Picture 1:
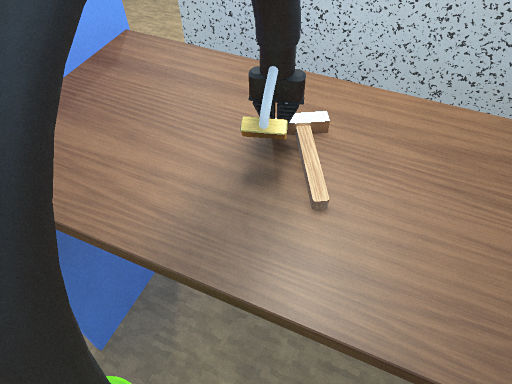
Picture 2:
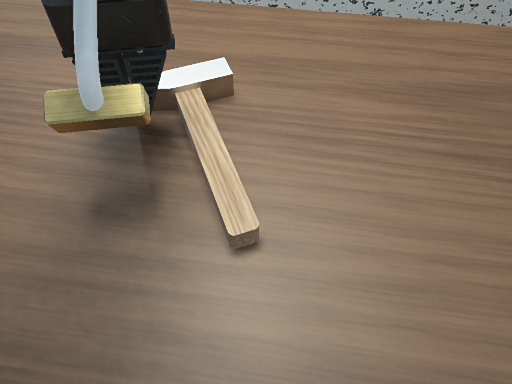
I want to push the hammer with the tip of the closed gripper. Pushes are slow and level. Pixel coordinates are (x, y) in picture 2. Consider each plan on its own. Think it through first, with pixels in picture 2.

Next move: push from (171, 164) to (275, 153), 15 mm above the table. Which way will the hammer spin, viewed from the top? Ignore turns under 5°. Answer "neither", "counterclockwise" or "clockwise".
Center of mass: (190, 92)
Looking along the push, its line passes 91 mm right of the center of mass.
Pushing on the right turns it counterclockwise.
Answer: counterclockwise

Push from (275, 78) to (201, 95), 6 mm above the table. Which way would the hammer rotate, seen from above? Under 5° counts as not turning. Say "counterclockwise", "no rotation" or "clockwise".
Center of mass: (190, 92)
Looking along the push, its line passes 1 mm right of the center of mass.
That leaves almost no lever to turn it.
Answer: no rotation
